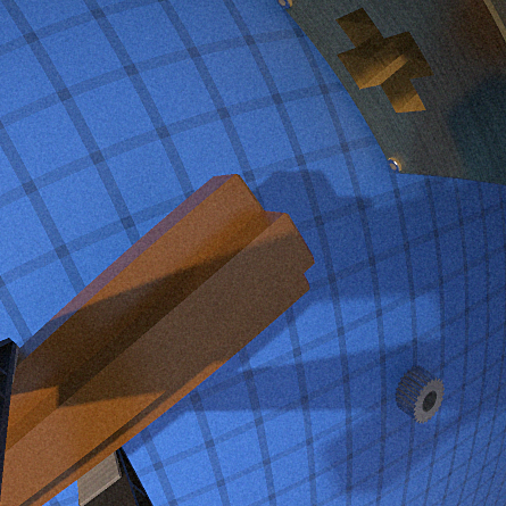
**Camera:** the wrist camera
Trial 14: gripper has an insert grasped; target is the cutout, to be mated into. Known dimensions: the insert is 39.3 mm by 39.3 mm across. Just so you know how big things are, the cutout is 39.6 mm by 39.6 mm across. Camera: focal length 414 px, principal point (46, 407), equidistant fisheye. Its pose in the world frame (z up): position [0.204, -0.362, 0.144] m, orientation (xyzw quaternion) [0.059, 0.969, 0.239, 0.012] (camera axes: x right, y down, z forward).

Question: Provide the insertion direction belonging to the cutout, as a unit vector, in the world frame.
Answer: [-0.78, -0.62, 0.00]

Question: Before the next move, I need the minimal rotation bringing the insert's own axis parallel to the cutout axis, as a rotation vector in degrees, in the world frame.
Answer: [0, 0, 1]

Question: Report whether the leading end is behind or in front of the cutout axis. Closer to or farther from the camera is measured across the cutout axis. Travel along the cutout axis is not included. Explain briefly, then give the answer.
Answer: Leading end at (266, 228), cutout at (382, 62)
Gap along the axis ≈ 83.3 mm
Pushed straight in, it lands at (409, 98)
Its miss has a component of 3.4 px away from the viewer
Scale that way ≈ 1.76 px/mm
Offset = 3.4 / 1.76 = 1.9 mm
Answer: behind

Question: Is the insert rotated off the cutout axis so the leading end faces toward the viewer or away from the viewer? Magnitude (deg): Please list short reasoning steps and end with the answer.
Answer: If it were straight, the insert would be seen about 70° from end-on
It's seen about 70° from end-on
Its back end leans 70 - 70 = 0°
Answer: 0 deg

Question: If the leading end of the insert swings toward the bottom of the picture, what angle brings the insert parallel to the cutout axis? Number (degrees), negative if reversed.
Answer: -1

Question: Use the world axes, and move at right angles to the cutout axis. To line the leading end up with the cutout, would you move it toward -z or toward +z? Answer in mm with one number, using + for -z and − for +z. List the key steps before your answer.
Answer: Move toward the bottom of the picture ≈ -14.8 mm, along [-0.59, 0.74, 0.32]
Move away from the viewer ≈ -1.9 mm, along [-0.20, 0.25, -0.95]
z: -14.8 × 0.32 + -1.9 × -0.95 = -2.9 mm
Answer: 2.9

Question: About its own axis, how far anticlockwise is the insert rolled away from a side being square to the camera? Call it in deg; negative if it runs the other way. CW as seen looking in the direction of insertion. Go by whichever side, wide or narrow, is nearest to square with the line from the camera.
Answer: -21

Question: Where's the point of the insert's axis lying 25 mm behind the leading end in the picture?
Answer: (205, 281)

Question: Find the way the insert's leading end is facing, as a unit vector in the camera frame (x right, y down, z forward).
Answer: [0.72, -0.62, -0.32]

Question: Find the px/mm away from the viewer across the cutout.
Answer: 1.8

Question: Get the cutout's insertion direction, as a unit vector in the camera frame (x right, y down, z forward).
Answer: [0.70, -0.63, -0.33]

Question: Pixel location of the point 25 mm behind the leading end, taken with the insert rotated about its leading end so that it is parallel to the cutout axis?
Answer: (206, 282)

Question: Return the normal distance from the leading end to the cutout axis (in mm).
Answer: 14.9 mm
